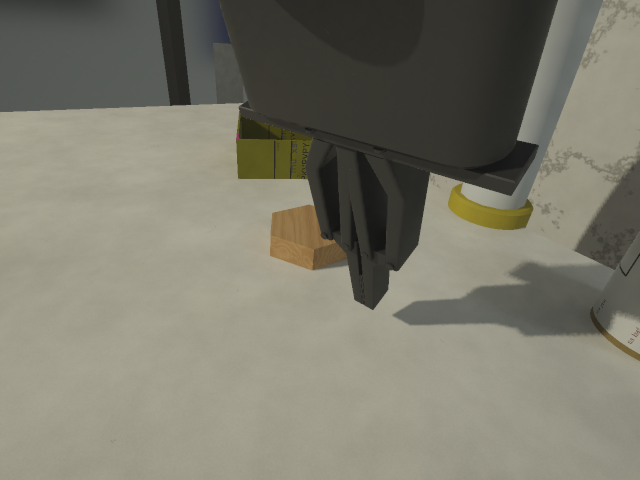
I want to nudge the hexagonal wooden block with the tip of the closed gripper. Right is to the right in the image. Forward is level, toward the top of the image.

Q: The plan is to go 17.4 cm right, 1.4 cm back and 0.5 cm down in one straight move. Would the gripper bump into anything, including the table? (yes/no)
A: yes
